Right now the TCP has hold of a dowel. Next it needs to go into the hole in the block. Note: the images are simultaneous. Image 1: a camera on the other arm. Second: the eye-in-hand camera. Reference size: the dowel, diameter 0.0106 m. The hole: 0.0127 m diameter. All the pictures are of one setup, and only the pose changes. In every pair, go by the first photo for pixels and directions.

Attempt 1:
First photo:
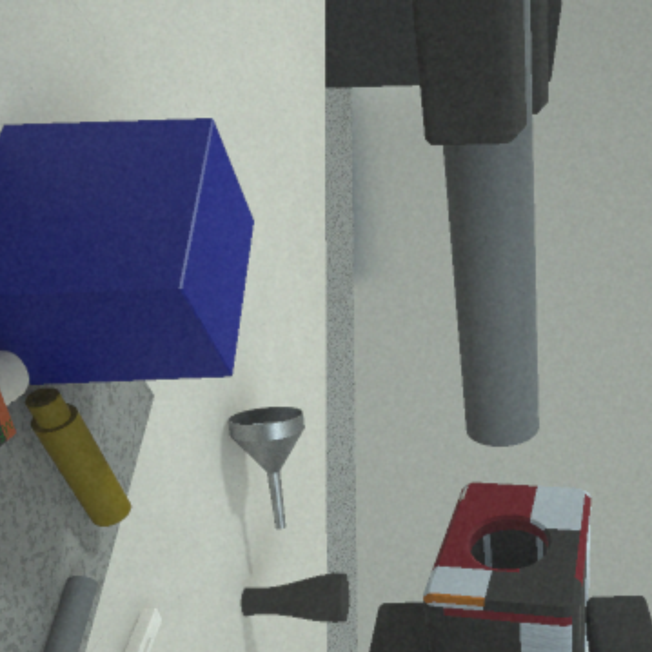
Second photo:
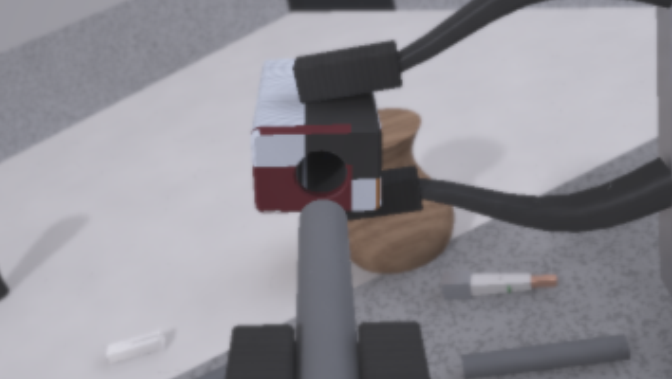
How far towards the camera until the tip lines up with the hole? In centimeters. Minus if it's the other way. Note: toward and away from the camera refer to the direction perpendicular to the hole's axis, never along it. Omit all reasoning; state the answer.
0.0

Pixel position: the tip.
[502, 427]

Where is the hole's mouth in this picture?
[508, 540]

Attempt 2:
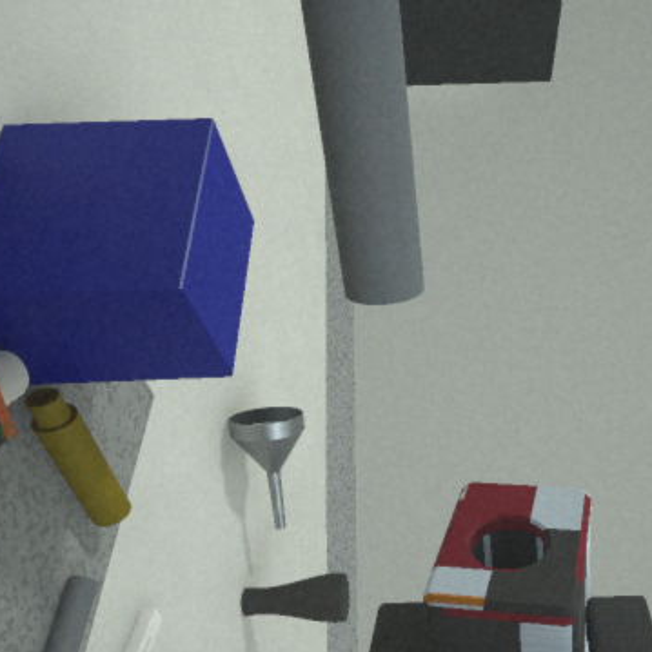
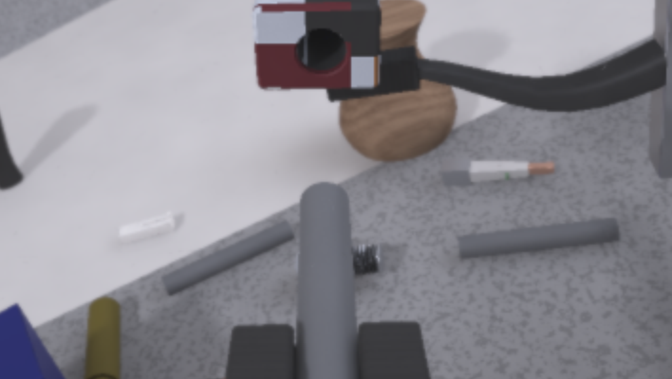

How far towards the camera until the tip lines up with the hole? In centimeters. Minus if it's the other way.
0.4

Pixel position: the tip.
[384, 290]

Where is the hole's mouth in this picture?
[508, 540]

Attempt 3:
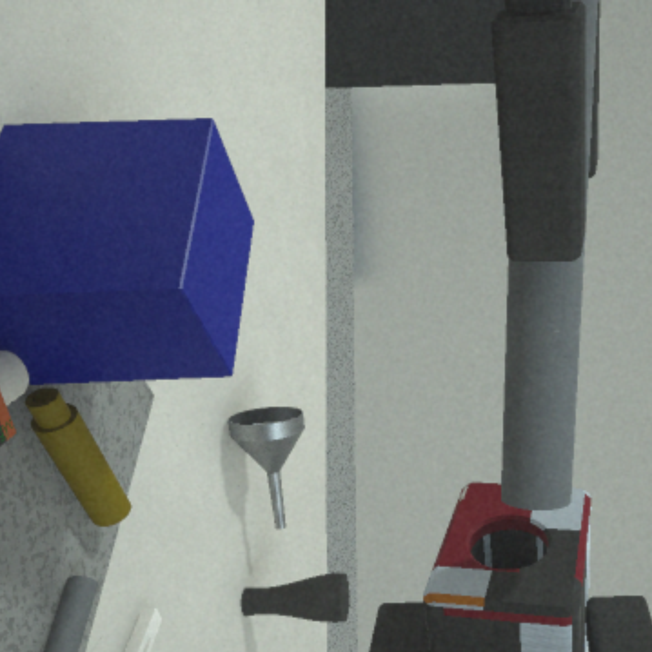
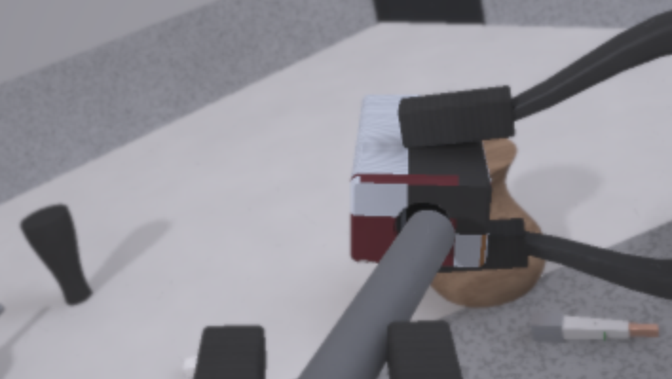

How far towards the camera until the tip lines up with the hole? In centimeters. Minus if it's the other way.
-0.2

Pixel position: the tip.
[535, 499]

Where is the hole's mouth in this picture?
[508, 540]
